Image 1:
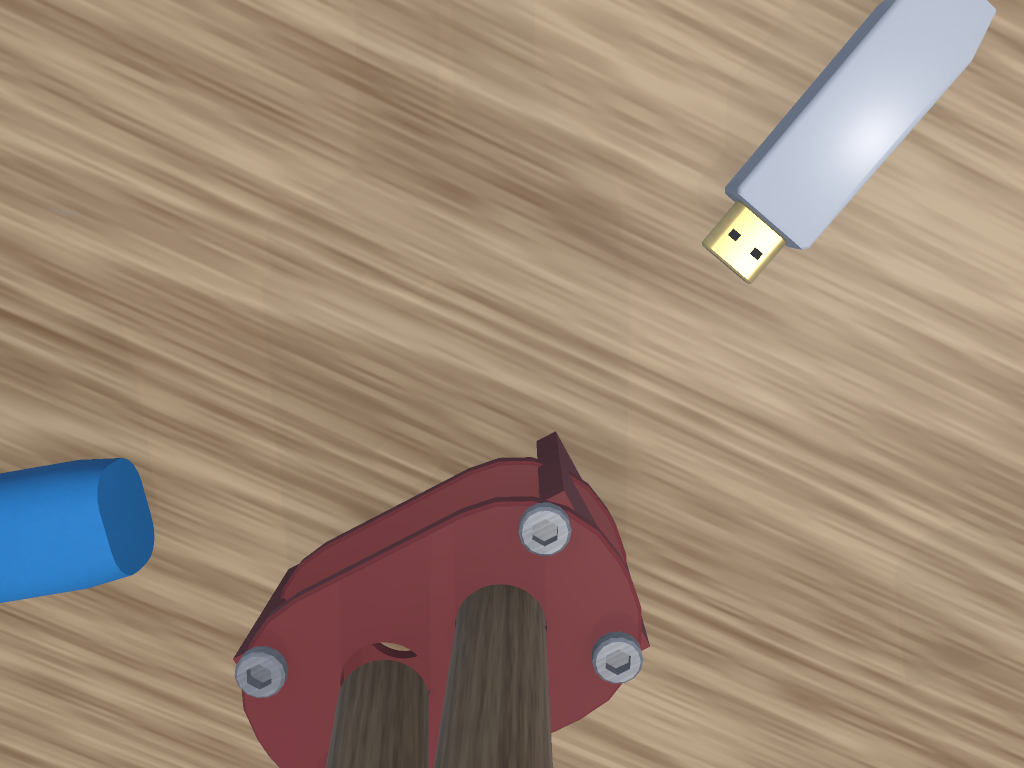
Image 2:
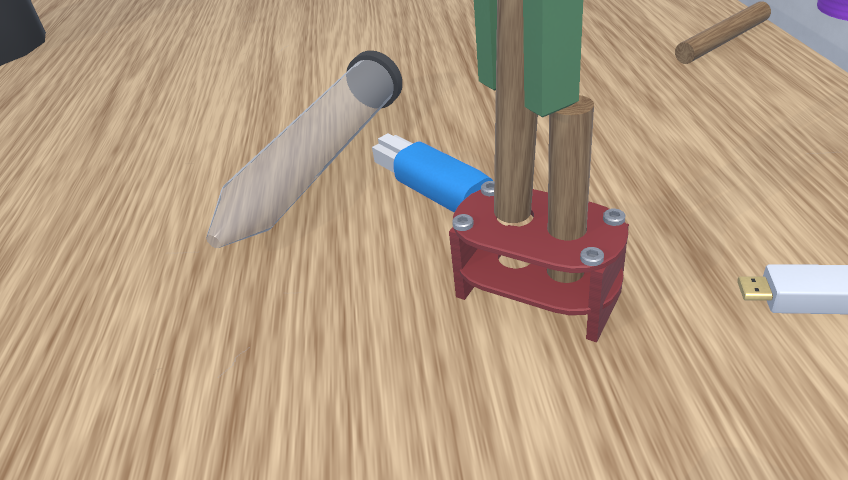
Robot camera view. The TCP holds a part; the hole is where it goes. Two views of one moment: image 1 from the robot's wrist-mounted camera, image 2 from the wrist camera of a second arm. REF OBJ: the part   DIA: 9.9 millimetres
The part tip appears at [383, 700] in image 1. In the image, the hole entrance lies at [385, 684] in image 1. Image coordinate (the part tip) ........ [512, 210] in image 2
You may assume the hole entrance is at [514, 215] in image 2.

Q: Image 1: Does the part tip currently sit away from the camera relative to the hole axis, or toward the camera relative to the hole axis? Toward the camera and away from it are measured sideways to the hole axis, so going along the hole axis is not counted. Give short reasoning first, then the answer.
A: Image 1: tip at [383, 700], hole at [385, 684]
Image 2: tip at [512, 210], hole at [514, 215]
Let g be the gap along the axis, d the offset away from image 1's camera, and s the offset to the right in image 1
s ≈ 0.3 mm
In image 1 it looks 1.7 mm out along the axis: 0.53 g + 0.85 d = 1.7
In image 2 it looks 1.2 mm out along the axis: 0.8 g - 0.22 d - 0.56 s = 1.2
Solving: g = 1.9 mm, d = 0.8 mm
So: away
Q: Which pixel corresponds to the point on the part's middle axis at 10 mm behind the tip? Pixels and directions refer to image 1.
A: [378, 757]
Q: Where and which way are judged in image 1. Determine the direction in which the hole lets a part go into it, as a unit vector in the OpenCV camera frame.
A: [0.00, -0.21, 0.98]
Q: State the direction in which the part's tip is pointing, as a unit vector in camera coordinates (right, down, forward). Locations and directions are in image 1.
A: [-0.10, -0.22, 0.97]
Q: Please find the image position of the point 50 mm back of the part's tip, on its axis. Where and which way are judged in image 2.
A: [519, 35]
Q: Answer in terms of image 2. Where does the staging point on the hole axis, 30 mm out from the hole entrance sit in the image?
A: [512, 115]
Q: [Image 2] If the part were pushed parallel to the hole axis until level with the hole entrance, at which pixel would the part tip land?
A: [512, 216]
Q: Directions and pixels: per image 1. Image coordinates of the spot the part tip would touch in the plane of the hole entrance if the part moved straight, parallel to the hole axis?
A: [386, 690]
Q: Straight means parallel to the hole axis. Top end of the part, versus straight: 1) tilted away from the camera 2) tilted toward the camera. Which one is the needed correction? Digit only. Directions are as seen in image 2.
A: 1
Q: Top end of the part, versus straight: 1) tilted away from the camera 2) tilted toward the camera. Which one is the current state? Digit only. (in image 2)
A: 2
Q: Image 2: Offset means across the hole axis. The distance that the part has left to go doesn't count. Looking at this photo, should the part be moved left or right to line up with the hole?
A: It should be moved right.
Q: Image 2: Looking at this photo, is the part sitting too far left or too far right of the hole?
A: It's sitting too far left.
